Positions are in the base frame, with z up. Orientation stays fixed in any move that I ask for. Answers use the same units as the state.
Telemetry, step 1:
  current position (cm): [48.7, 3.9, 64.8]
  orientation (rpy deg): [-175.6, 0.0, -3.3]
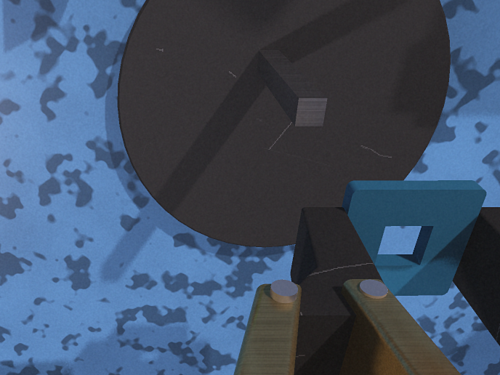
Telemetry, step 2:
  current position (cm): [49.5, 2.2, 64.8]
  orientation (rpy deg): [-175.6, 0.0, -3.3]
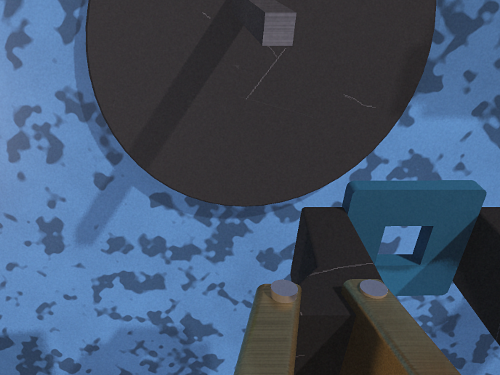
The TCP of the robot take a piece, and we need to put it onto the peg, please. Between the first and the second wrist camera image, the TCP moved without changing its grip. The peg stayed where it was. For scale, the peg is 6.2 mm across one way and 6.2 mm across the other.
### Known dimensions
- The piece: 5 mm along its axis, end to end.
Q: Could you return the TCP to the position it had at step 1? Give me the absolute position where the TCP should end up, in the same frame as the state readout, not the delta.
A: [48.7, 3.9, 64.8]
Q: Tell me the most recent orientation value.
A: [-175.6, 0.0, -3.3]
